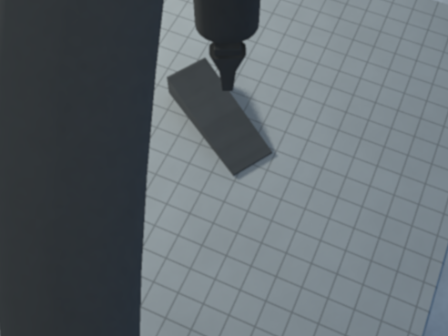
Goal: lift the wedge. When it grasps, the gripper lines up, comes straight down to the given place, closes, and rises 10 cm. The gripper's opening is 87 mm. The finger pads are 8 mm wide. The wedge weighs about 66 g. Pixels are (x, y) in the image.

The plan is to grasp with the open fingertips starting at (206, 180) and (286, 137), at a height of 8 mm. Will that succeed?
No
